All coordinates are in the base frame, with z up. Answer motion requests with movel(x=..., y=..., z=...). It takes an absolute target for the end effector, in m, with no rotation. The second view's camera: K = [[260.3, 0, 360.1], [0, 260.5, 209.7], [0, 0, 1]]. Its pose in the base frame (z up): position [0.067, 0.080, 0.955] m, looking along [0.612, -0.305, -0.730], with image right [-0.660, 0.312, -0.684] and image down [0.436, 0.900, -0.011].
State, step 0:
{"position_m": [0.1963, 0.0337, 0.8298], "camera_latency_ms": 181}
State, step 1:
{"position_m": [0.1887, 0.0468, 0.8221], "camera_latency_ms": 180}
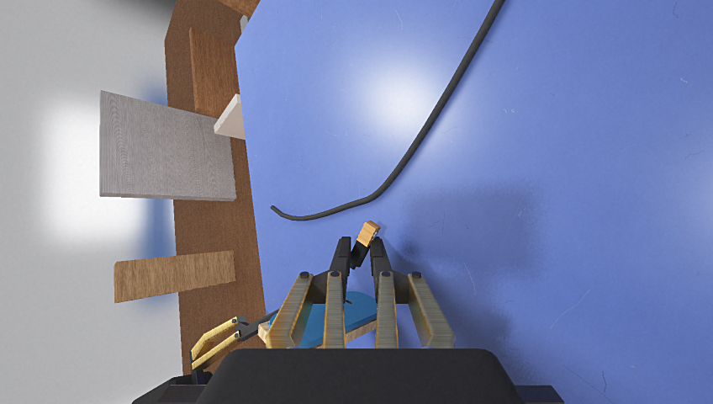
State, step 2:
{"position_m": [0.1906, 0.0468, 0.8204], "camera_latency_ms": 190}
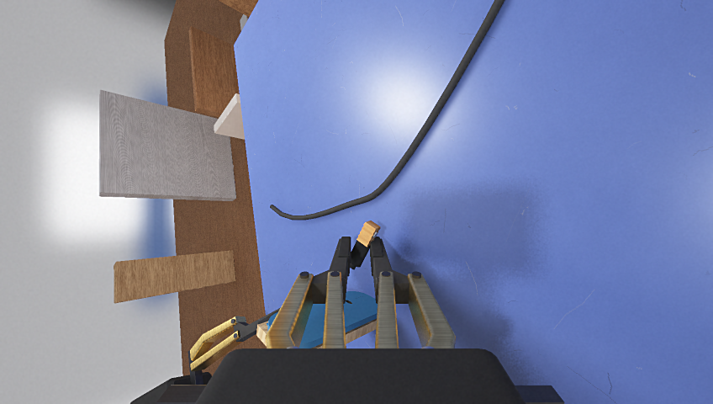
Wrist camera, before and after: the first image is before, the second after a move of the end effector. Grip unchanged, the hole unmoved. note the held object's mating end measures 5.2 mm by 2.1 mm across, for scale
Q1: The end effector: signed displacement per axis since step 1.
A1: [0.0019, 0.0000, -0.0017]
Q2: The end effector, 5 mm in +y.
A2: movel(x=0.1906, y=0.0518, z=0.8204)
